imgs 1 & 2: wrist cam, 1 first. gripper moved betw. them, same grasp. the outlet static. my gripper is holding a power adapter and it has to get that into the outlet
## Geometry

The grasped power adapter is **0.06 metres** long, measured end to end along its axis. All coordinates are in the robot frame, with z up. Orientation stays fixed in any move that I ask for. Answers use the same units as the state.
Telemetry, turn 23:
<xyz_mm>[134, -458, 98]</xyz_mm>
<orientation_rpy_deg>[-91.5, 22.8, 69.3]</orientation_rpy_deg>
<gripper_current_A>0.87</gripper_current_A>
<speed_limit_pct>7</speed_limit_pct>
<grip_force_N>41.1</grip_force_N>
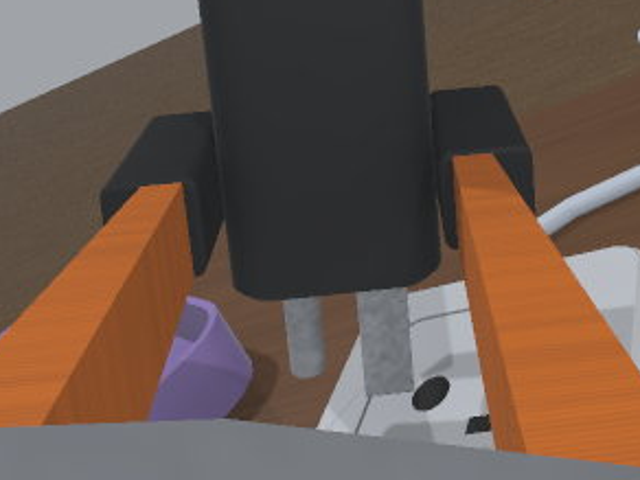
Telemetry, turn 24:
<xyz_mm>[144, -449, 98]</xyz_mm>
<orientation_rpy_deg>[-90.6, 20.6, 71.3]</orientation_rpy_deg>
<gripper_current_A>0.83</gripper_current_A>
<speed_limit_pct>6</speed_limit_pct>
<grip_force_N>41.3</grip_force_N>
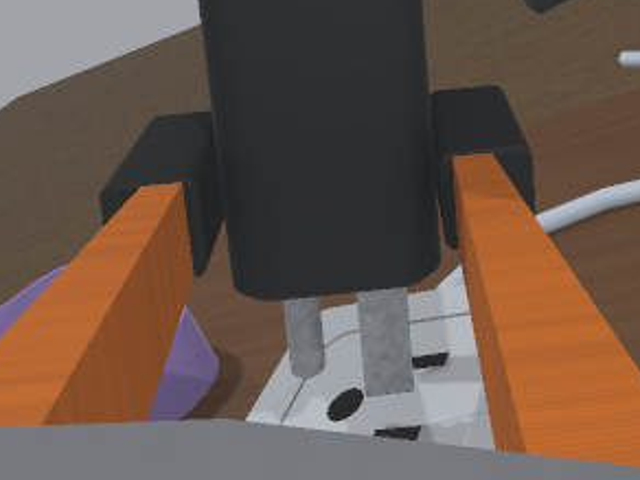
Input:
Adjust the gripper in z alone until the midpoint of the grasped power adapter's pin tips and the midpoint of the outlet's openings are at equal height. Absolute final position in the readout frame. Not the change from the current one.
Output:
[144, -449, 90]
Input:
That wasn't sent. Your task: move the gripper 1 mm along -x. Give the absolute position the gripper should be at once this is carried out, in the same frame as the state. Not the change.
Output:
[143, -449, 98]
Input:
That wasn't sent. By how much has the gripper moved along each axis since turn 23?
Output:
[10, 9, 0]
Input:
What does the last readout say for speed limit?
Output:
6%
